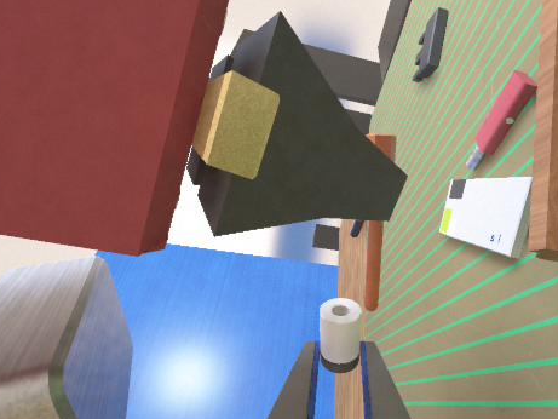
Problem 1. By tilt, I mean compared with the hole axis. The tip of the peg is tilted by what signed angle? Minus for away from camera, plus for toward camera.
+10°
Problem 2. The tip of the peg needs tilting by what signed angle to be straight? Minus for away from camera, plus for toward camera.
-10°
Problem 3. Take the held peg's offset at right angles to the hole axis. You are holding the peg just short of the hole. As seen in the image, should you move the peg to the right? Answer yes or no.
No
